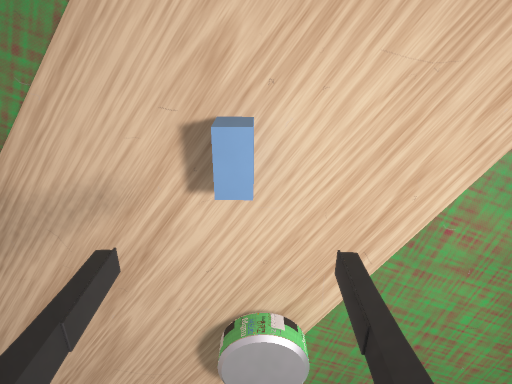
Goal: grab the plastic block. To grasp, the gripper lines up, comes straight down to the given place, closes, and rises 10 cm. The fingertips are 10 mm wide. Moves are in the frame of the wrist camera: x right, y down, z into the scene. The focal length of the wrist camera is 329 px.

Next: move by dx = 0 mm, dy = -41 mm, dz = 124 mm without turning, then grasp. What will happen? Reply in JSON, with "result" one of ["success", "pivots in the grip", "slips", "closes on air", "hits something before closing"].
{"result": "success"}

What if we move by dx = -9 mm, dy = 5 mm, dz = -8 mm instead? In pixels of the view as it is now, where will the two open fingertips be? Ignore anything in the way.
(78, 279) and (312, 281)

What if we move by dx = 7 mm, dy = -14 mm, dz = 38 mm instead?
(169, 211) and (331, 212)

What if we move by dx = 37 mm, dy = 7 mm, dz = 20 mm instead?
(230, 268) and (415, 270)

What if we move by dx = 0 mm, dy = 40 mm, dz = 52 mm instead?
(162, 318) and (310, 320)

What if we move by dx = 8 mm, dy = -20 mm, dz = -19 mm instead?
(119, 202) and (379, 204)

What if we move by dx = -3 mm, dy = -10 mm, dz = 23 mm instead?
(135, 223) and (315, 225)

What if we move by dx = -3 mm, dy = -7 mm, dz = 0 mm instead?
(109, 237) and (326, 239)

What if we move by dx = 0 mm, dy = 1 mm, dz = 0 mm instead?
(118, 262) and (335, 264)
